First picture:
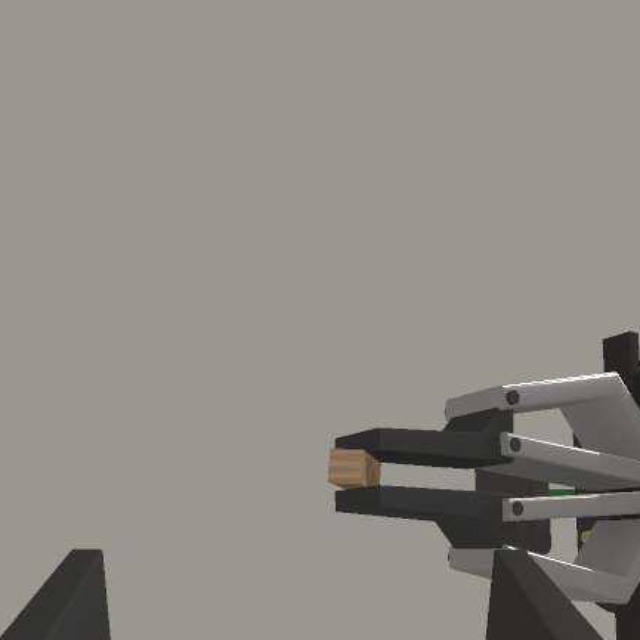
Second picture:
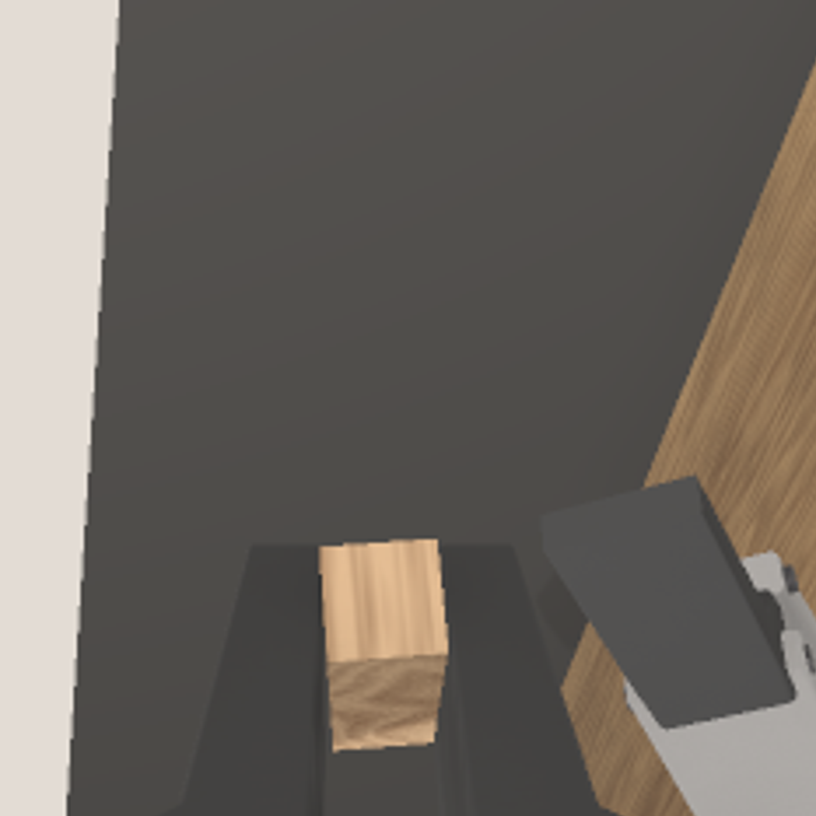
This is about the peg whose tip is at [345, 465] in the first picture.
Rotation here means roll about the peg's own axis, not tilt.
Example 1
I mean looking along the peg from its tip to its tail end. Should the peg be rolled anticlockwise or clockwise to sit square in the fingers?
Anticlockwise
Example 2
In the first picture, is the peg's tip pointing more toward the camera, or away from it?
Toward
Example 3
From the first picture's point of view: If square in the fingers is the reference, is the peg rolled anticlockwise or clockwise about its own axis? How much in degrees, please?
Clockwise, 4.5°
